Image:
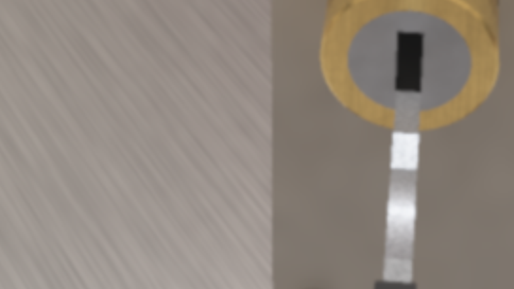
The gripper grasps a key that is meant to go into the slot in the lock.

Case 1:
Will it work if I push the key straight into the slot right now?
Yes. It's lined up and straight, so push it straight in.

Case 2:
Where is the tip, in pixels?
[408, 102]

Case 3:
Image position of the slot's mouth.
[409, 61]

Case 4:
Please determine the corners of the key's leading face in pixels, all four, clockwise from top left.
[396, 92], [420, 94], [419, 111], [396, 110]

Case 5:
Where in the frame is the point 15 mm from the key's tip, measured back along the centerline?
[402, 196]

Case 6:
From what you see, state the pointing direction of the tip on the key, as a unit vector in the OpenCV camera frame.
[0.09, -0.46, 0.88]

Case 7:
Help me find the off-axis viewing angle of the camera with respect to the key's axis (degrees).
37.8

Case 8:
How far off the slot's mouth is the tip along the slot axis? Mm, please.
7 mm

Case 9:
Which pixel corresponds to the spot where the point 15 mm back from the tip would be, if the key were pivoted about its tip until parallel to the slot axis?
[402, 196]

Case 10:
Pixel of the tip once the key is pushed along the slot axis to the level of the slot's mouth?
[410, 62]

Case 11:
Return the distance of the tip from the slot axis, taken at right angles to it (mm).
0
